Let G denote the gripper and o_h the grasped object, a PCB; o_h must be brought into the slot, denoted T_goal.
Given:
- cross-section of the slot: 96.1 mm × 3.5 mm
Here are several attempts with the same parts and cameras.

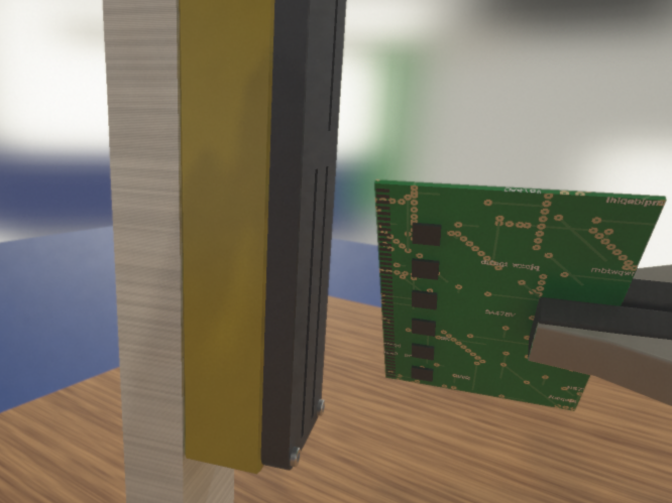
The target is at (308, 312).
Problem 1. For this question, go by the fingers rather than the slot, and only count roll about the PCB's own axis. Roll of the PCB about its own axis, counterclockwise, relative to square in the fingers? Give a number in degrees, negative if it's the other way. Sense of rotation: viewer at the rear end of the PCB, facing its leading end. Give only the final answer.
0.0
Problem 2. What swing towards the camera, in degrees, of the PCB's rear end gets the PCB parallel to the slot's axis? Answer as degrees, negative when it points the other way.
-3.0

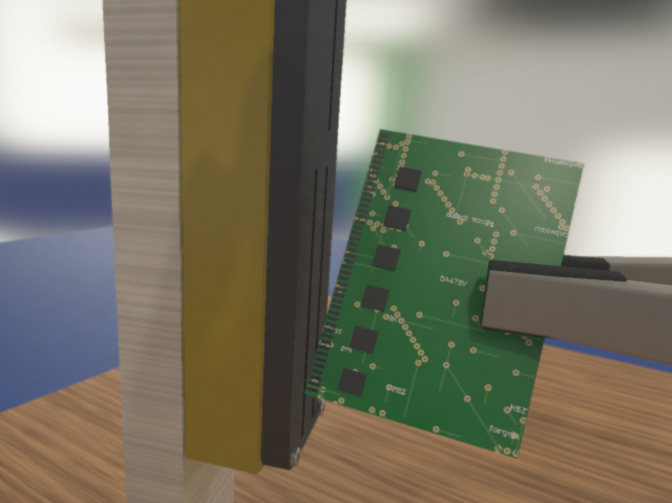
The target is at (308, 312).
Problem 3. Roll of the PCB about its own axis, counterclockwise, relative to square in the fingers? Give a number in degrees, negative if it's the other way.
-27.7
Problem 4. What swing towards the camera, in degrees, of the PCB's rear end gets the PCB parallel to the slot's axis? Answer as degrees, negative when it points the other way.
1.7

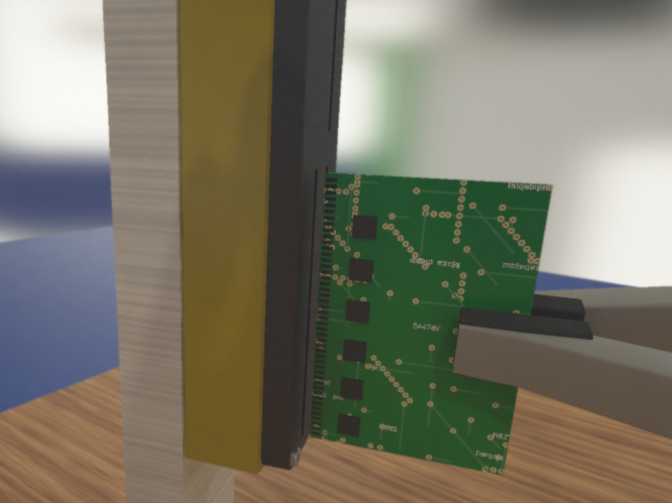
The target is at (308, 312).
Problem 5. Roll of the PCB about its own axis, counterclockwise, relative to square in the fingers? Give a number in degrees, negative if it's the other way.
-12.4
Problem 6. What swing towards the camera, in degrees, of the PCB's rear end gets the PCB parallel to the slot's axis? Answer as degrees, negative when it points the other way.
0.0

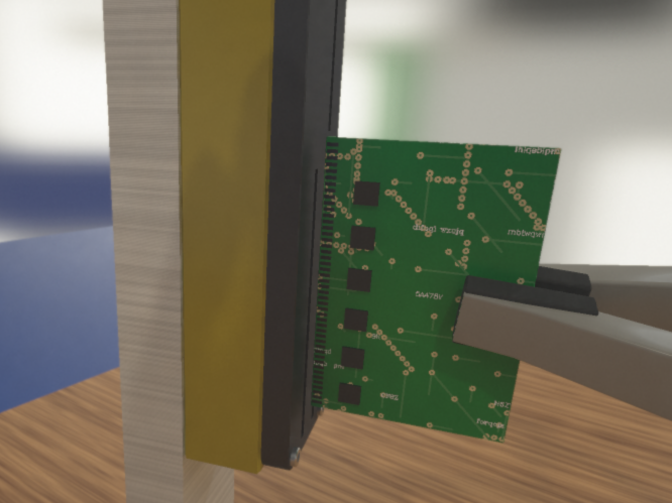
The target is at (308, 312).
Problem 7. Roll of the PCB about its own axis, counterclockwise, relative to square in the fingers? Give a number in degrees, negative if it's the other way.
-12.0
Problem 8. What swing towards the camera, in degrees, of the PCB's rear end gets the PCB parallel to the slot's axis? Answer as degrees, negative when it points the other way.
0.2

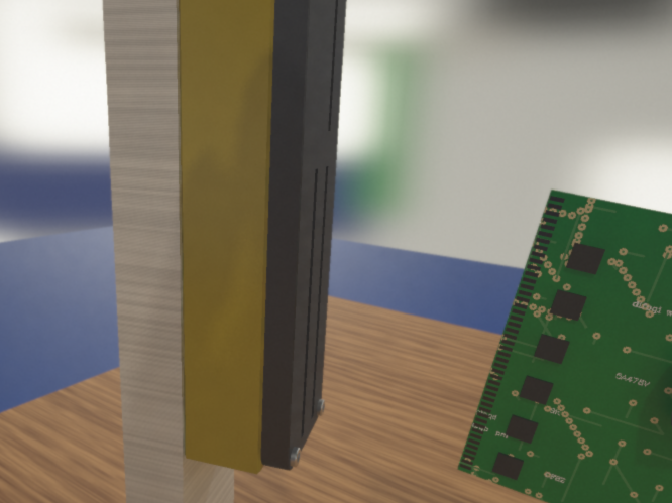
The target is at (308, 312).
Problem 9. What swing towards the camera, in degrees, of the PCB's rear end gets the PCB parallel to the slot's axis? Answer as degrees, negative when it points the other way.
-1.5

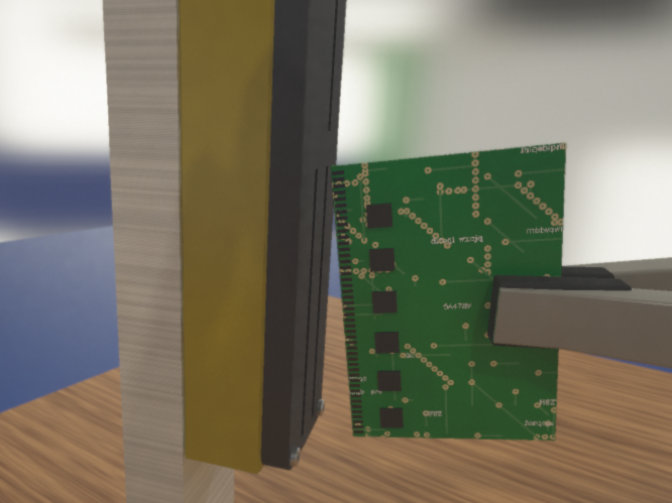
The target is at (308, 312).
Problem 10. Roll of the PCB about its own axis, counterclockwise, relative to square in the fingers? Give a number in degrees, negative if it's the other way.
-0.7
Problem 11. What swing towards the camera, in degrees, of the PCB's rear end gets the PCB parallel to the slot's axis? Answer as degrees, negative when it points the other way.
2.4

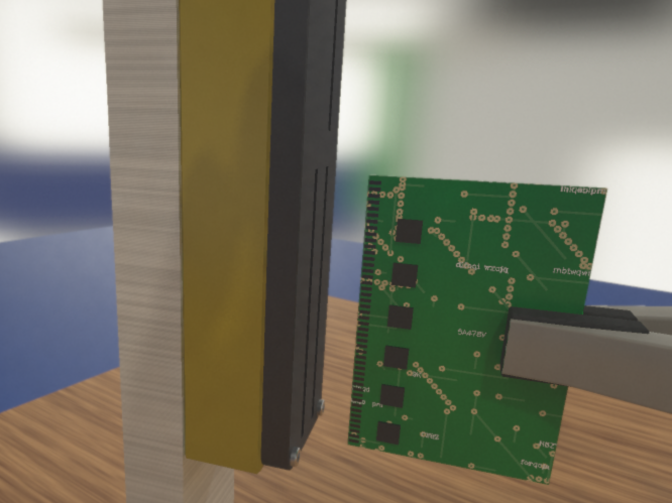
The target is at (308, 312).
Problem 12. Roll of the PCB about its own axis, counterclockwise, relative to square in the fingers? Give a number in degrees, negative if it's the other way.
0.0
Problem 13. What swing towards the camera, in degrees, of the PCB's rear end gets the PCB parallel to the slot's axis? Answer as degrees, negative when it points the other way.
0.0

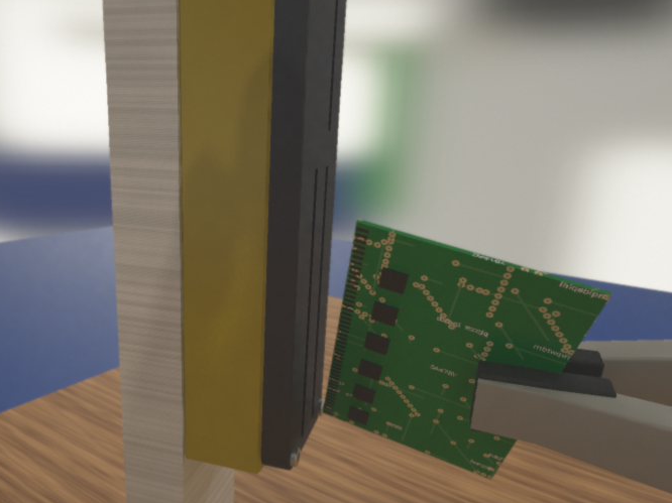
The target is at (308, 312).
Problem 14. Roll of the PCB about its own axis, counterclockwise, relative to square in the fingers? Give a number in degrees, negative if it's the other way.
18.9
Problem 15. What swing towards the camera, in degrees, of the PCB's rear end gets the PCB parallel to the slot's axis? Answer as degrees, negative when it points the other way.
1.4
